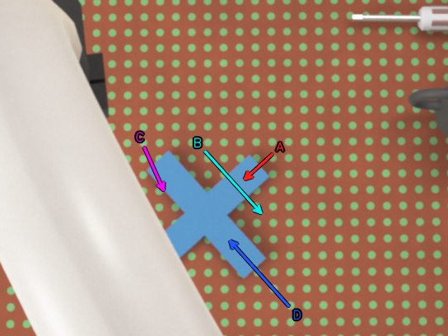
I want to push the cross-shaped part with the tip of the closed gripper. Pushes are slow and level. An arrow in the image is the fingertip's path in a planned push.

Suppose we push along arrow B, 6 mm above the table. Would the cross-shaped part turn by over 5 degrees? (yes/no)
yes
